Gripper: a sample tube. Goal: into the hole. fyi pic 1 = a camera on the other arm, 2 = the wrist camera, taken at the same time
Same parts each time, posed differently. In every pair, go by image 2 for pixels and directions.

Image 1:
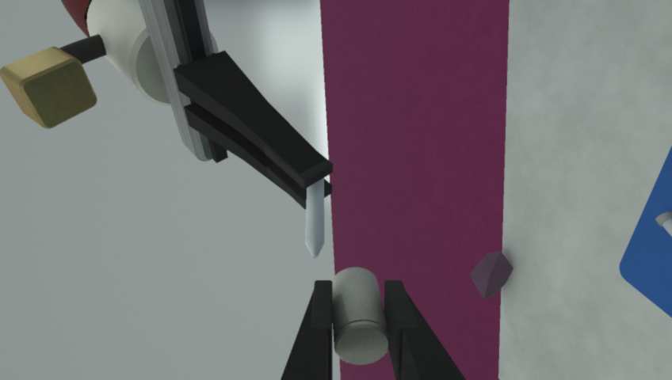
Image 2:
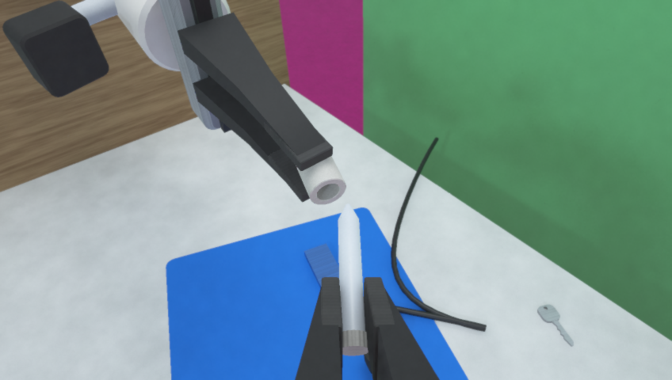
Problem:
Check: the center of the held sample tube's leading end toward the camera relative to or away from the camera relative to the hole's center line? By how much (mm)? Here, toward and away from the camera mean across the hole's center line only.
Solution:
Toward, 14 mm
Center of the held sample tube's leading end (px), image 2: (347, 205)

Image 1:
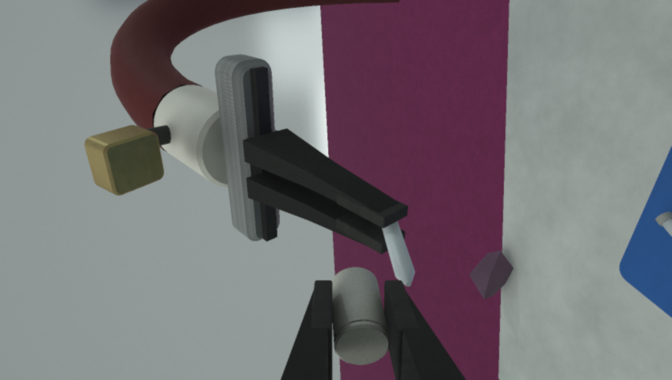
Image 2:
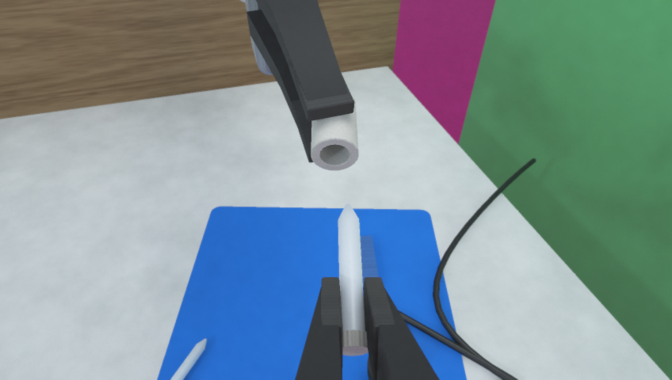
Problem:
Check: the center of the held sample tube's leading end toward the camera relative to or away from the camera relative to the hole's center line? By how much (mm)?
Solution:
Away, 24 mm
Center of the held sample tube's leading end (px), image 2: (347, 205)

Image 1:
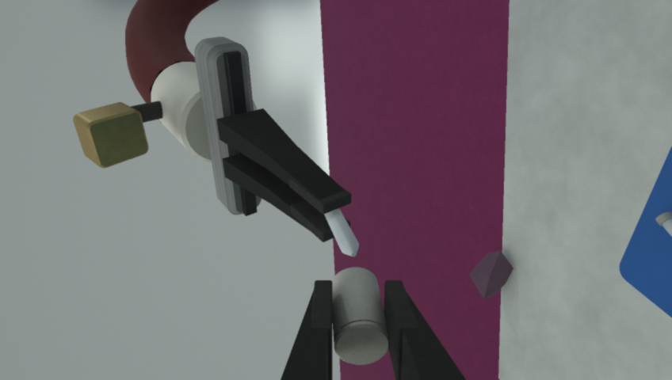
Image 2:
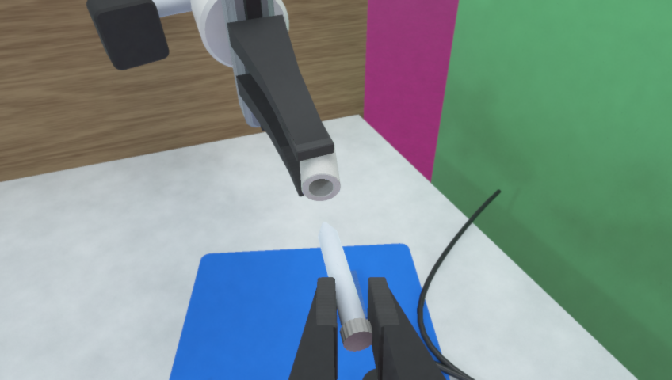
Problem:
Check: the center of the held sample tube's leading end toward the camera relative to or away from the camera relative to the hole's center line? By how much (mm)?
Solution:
Away, 2 mm
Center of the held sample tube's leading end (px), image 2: (324, 223)

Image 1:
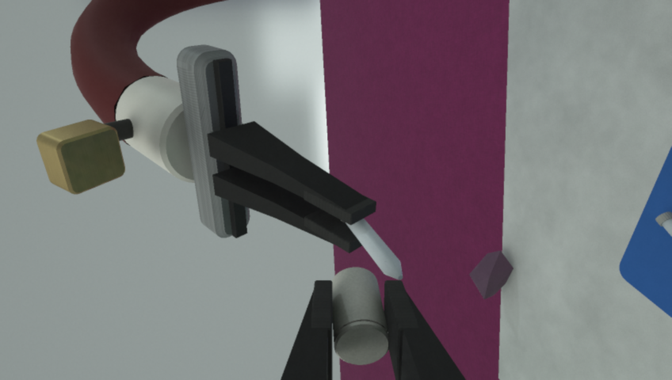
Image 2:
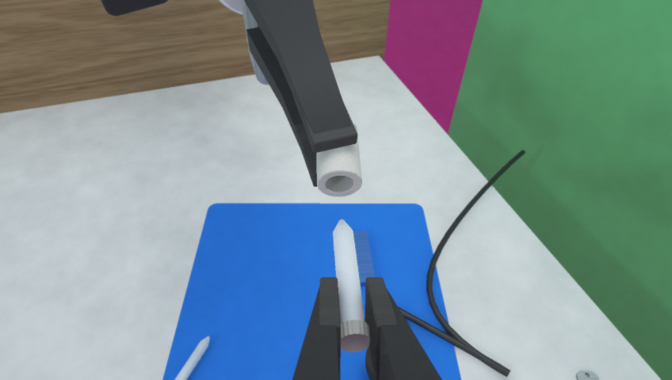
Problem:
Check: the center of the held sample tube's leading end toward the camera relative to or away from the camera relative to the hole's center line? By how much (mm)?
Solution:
Away, 20 mm
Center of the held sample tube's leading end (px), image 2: (341, 221)

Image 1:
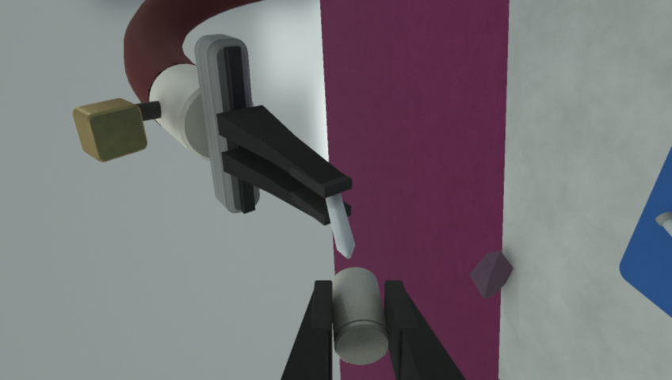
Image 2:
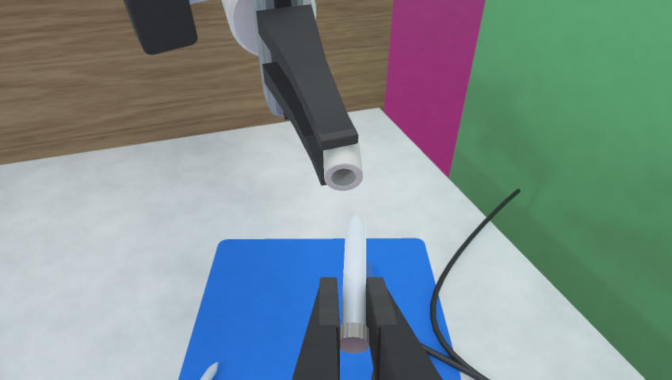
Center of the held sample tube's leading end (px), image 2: (356, 216)
